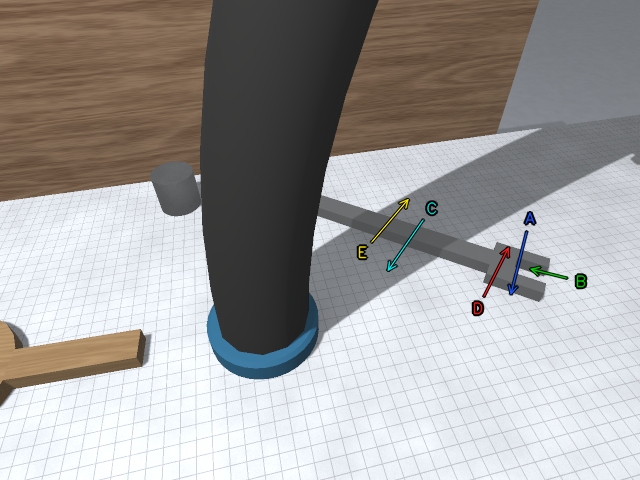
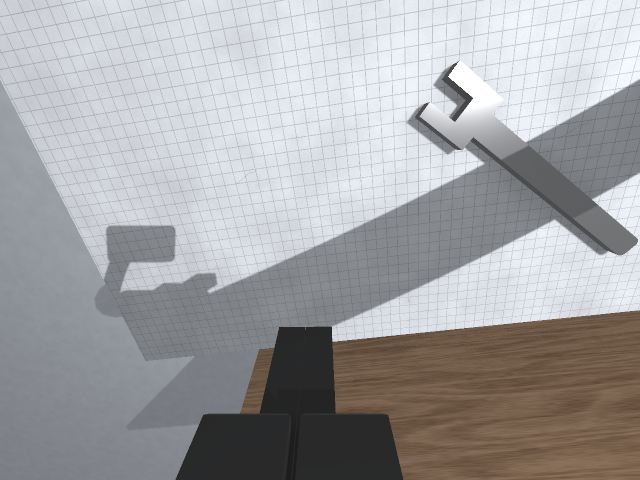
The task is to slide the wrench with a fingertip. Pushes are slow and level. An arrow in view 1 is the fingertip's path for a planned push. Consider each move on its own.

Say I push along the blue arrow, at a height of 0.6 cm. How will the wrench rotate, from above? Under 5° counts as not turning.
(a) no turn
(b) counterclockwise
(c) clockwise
c

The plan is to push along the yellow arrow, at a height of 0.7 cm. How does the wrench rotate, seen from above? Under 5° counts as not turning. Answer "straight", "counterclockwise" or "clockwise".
clockwise
